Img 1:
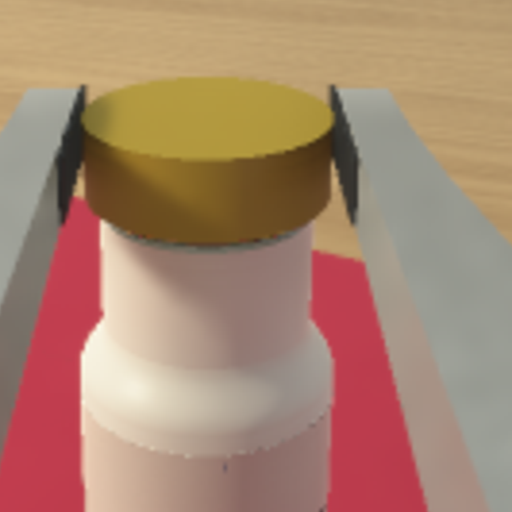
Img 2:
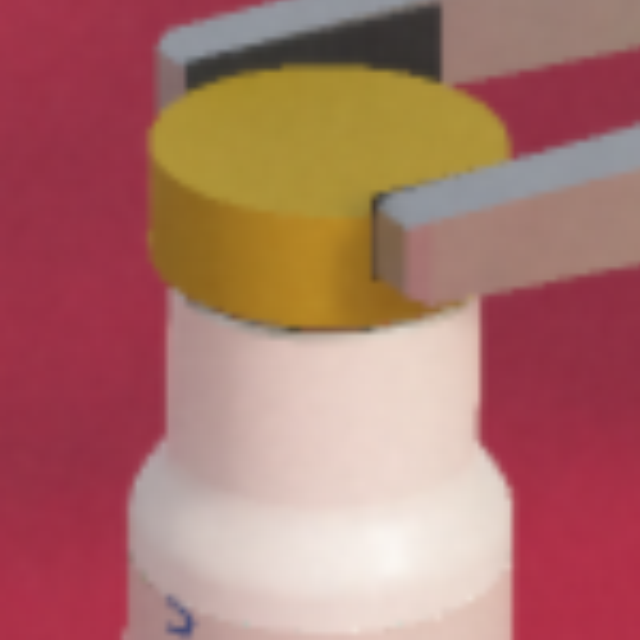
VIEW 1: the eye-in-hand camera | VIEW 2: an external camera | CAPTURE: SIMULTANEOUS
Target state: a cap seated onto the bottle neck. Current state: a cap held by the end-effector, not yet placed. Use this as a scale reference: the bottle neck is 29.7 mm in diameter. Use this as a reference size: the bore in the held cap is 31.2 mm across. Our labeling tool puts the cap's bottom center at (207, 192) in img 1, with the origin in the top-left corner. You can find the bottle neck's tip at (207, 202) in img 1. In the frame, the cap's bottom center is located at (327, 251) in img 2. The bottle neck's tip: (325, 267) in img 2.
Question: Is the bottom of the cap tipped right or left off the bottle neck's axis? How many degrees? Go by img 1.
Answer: 0 degrees
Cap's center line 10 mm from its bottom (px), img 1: (207, 124)
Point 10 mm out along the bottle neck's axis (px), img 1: (207, 135)
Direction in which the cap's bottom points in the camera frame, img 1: [0.00, 0.94, 0.34]
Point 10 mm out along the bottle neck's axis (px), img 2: (326, 170)
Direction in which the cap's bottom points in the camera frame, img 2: [-0.01, 0.96, 0.28]
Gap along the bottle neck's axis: 1.6 mm
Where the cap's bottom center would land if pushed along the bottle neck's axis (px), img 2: (327, 266)
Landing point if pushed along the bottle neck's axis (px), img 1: (207, 203)
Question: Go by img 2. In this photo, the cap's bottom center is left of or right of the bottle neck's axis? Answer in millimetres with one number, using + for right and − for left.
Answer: 0.2
